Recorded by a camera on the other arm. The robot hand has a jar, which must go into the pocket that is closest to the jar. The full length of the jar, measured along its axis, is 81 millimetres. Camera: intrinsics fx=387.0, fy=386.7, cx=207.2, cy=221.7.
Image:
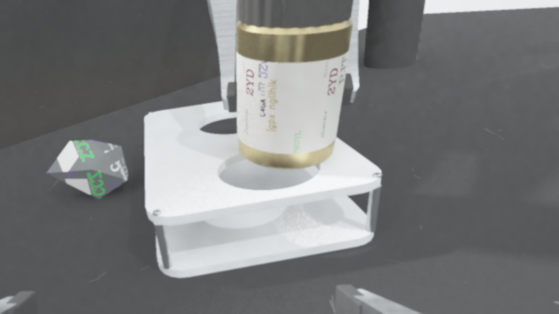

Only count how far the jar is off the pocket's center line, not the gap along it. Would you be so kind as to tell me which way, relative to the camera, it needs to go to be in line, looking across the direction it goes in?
Toward the camera

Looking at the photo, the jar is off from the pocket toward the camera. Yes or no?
No

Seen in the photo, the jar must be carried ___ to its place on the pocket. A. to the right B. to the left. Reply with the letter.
B

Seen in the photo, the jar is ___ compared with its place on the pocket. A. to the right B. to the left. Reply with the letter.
A

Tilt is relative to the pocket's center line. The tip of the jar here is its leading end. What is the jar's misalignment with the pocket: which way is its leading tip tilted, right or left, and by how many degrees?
Left, 4.1 degrees

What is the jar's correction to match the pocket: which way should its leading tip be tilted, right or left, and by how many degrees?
Right, 4.1 degrees

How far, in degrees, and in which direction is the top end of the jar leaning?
4.1° to the right

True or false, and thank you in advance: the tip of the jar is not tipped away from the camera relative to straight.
False
